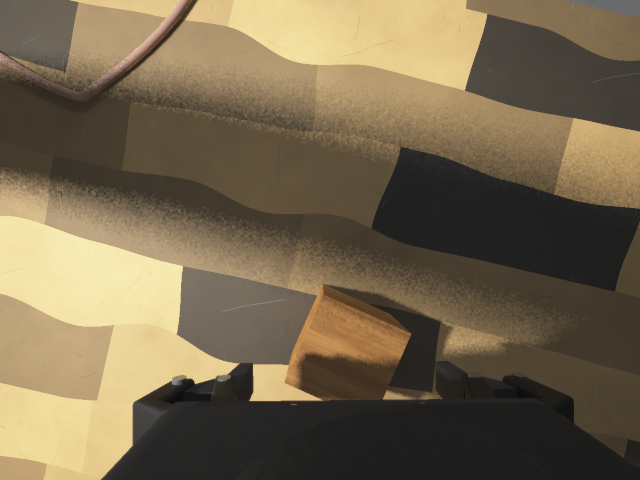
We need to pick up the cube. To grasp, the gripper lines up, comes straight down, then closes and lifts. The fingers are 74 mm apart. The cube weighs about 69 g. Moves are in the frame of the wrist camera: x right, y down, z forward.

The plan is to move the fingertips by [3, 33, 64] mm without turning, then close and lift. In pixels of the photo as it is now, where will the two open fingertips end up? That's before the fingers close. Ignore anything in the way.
[279, 388] and [402, 387]

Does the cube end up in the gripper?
No.

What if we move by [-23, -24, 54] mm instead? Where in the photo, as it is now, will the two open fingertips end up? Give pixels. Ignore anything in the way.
[232, 296] and [361, 295]

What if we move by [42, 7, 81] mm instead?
[342, 337] and [455, 335]

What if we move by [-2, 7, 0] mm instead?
[247, 395] and [429, 393]

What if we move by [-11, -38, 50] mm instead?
[252, 272] and [384, 271]
